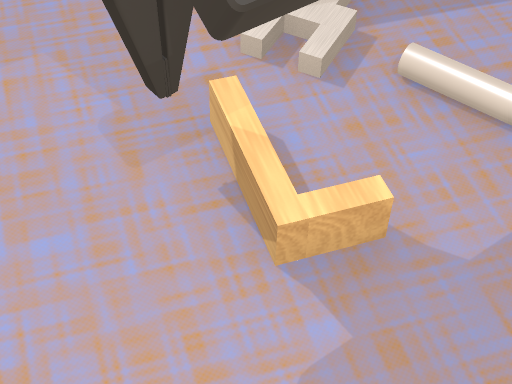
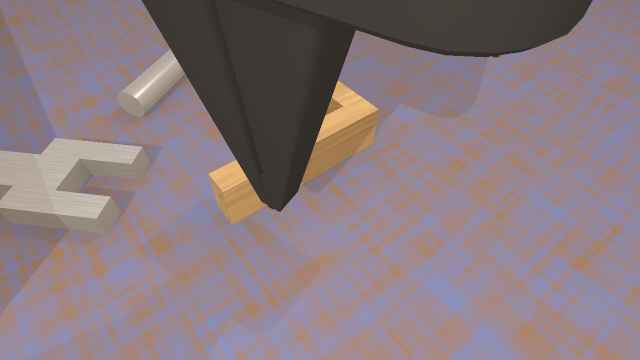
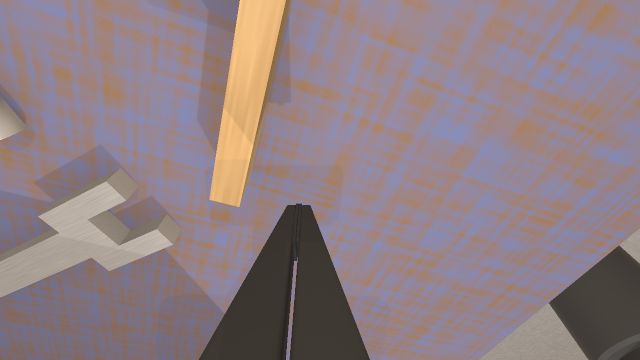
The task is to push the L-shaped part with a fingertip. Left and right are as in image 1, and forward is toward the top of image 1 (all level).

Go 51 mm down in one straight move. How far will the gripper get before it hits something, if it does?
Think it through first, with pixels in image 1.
Path of the gripper's tip: (162, 90) to (168, 163)
Height above the table: 41 mm to -10 mm
After 41 mm, a finger hits the table at (160, 143).
Answer: About 41 mm
